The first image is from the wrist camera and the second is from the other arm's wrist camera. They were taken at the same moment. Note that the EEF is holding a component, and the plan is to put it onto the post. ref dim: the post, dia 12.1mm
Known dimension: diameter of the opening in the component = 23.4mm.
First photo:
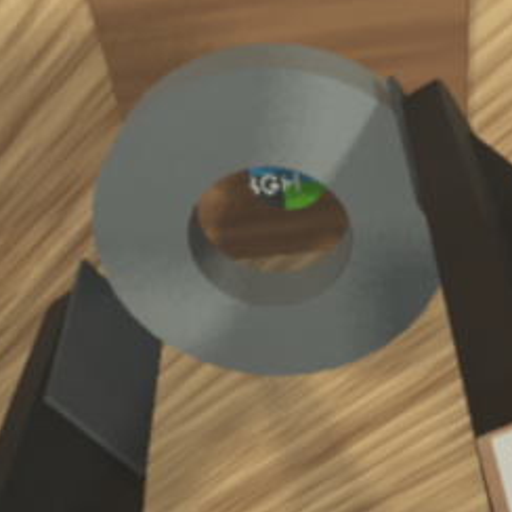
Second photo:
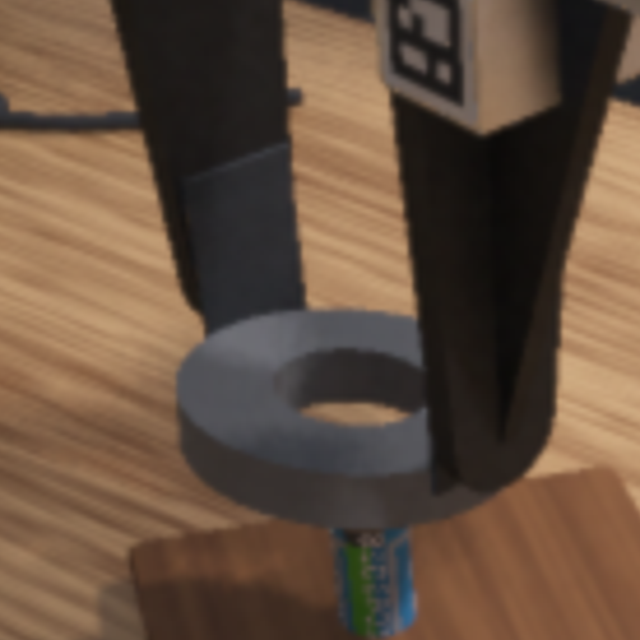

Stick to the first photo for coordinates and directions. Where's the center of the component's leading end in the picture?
(273, 207)
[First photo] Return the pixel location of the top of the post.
(288, 177)
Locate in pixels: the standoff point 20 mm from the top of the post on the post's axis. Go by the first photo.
(291, 258)
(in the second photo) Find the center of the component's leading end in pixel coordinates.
(354, 440)
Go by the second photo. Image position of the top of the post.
(365, 484)
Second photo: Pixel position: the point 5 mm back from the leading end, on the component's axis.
(354, 410)
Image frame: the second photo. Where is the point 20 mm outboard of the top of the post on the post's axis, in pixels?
(355, 370)
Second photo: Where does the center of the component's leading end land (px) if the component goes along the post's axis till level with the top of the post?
(357, 476)
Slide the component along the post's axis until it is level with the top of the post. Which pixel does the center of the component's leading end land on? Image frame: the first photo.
(273, 183)
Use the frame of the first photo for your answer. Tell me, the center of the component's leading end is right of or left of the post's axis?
Left
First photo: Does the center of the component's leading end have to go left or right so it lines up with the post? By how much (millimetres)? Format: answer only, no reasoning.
Right, 2 mm
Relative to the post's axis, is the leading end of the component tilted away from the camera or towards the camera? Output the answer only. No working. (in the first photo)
Away
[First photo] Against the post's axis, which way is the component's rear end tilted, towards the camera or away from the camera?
Towards
